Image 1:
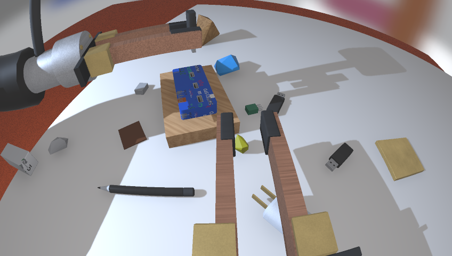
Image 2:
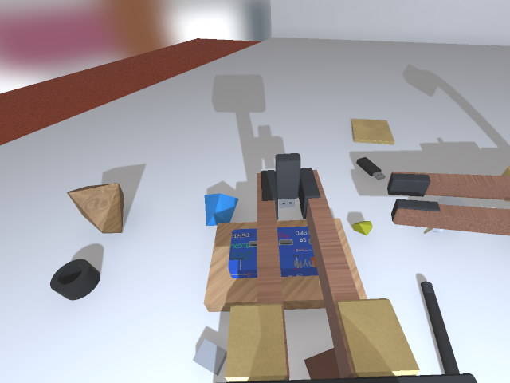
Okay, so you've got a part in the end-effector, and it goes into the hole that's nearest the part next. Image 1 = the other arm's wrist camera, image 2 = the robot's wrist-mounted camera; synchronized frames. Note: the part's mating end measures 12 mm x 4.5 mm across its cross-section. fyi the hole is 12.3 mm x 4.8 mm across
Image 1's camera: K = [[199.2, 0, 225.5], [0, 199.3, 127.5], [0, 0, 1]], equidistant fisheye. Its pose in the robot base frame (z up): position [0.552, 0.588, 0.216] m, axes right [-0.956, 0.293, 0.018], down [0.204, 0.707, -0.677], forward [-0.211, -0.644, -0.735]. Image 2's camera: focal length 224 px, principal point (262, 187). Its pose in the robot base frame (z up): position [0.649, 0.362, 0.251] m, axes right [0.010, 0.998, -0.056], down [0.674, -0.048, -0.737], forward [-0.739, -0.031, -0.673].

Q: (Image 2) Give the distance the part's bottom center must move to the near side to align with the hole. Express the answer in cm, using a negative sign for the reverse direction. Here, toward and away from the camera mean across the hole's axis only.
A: 0.08

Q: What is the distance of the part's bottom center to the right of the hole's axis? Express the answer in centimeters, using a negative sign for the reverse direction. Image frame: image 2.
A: 0.01
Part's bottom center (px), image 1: (193, 50)
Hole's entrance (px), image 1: (195, 85)
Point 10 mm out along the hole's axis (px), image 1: (195, 79)
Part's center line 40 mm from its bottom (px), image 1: (190, 18)
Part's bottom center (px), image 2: (286, 205)
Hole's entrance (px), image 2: (285, 242)
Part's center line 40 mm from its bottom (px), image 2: (287, 166)
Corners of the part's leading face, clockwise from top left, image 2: (279, 204), (293, 203), (294, 207), (279, 208)
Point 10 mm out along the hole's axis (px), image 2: (285, 236)
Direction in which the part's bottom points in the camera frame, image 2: [0.06, 0.74, 0.67]
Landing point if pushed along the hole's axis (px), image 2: (285, 241)
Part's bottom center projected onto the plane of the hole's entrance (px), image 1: (196, 85)
